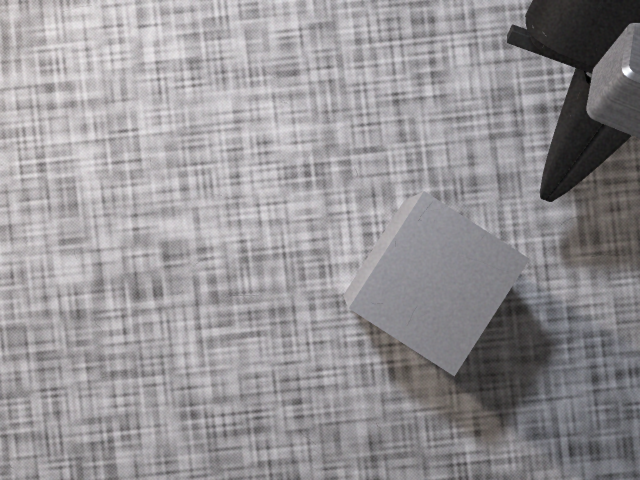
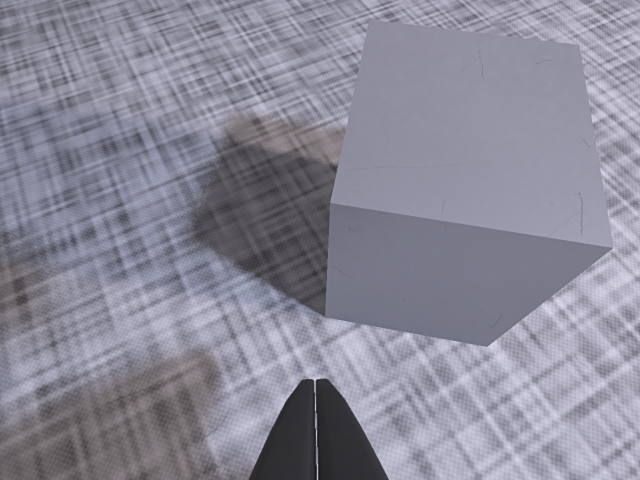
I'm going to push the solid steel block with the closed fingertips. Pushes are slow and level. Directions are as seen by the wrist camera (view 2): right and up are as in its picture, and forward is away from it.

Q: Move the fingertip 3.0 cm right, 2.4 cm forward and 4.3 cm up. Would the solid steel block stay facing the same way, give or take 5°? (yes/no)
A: yes
